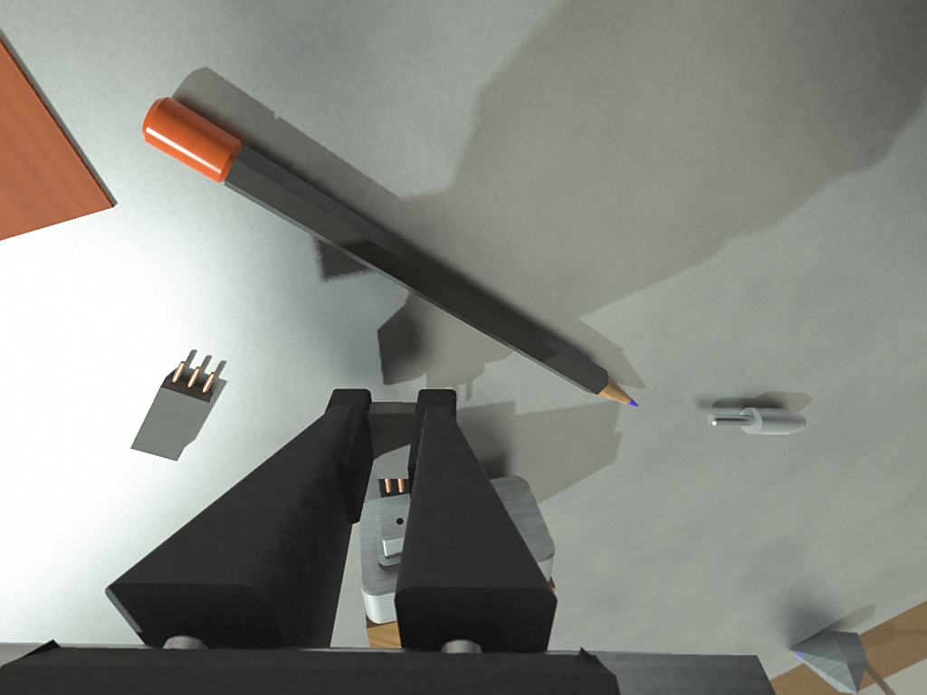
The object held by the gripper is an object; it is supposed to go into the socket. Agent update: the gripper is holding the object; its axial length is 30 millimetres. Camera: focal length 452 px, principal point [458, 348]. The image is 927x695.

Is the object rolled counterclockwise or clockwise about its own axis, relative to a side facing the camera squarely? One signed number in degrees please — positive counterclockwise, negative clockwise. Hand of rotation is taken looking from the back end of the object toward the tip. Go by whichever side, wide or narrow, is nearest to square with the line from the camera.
-12
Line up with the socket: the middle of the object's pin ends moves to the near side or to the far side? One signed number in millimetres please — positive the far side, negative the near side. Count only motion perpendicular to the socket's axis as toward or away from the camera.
-3.5
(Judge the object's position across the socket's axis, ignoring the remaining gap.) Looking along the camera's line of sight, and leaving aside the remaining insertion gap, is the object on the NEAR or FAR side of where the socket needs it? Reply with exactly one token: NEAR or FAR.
FAR
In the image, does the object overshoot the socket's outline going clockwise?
Yes.
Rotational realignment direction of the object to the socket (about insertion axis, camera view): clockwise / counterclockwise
counterclockwise
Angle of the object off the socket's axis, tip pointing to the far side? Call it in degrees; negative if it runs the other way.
1
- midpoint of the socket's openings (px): [412, 518]
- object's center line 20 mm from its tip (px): [396, 437]
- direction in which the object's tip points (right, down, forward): [0.00, 0.83, 0.55]
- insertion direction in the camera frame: [0.01, 0.84, 0.54]
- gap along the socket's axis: 8.2 mm
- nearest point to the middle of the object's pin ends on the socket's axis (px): [410, 499]
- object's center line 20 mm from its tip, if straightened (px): [395, 437]
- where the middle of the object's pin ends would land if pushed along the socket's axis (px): [403, 509]
